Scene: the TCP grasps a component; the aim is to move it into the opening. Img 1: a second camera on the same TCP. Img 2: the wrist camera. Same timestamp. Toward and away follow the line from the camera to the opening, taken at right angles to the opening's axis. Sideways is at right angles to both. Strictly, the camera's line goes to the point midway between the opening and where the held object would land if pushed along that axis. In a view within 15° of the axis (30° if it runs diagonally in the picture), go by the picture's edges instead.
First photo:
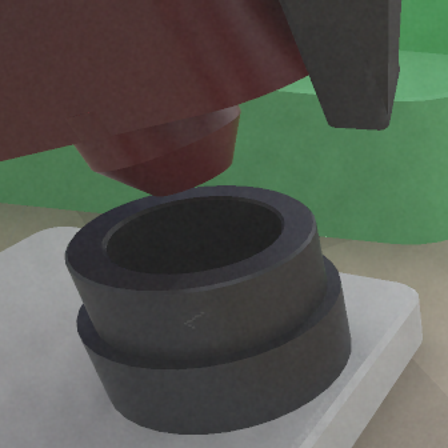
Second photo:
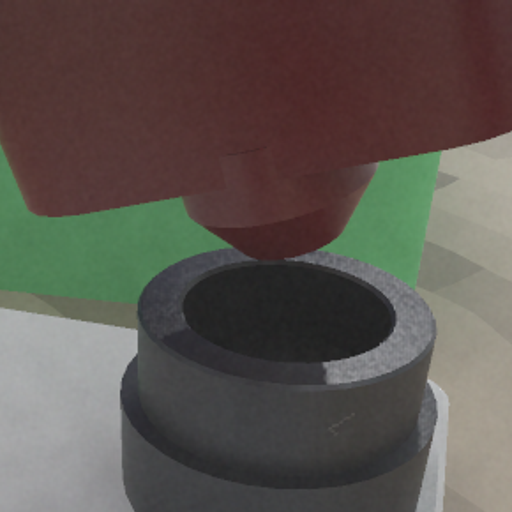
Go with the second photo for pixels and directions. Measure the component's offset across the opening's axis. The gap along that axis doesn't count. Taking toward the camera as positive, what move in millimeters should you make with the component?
2.9 mm
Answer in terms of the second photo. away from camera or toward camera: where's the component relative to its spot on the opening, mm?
away from camera, 2.9 mm
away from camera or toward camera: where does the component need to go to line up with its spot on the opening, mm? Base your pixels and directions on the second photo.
toward camera, 2.9 mm
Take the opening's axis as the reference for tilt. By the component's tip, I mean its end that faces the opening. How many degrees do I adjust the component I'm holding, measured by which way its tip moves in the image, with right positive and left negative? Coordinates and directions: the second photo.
-18°
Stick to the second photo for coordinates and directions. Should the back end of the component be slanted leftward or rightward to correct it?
It should be slanted rightward.
